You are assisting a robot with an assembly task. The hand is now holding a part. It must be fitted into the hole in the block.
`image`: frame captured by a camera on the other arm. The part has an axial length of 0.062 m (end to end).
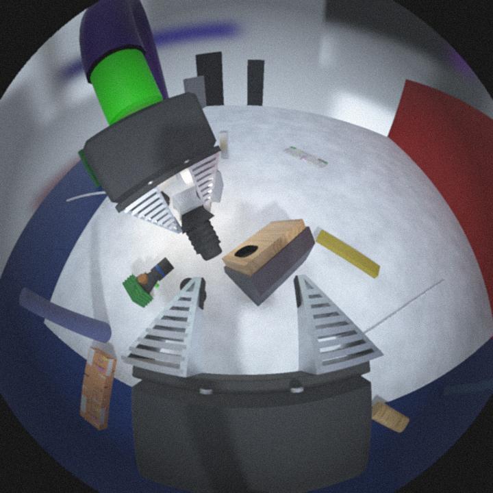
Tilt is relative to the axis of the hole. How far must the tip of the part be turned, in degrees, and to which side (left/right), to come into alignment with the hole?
3 degrees, right

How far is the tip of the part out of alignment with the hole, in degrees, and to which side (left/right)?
3 degrees, left

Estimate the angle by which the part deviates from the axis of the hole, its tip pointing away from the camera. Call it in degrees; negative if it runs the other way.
-8

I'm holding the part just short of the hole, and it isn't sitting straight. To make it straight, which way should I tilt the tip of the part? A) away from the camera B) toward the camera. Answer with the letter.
A

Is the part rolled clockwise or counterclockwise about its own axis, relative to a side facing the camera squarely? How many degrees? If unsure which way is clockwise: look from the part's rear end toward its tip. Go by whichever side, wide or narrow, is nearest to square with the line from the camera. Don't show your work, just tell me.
8° counterclockwise

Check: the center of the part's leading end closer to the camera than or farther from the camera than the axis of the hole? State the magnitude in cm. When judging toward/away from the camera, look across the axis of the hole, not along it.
Hard to tell from this view: probably between 1.0 cm closer and 0.2 cm farther. I'd look again from closer, or from another side.

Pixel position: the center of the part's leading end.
[212, 255]

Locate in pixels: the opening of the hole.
[245, 251]

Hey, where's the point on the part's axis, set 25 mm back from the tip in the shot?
[200, 232]

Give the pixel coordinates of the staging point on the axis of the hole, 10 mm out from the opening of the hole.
[241, 242]

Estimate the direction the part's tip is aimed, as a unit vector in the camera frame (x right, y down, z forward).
[0.44, 0.88, 0.19]

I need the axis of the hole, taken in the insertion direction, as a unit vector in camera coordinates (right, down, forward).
[0.46, 0.83, 0.32]

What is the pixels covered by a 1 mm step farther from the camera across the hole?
0.3

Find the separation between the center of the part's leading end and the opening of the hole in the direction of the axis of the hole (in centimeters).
1.5

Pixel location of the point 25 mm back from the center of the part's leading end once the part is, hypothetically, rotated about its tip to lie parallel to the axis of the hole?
[199, 233]

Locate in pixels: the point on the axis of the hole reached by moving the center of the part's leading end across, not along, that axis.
[238, 238]

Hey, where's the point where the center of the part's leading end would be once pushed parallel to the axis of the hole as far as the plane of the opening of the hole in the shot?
[220, 267]
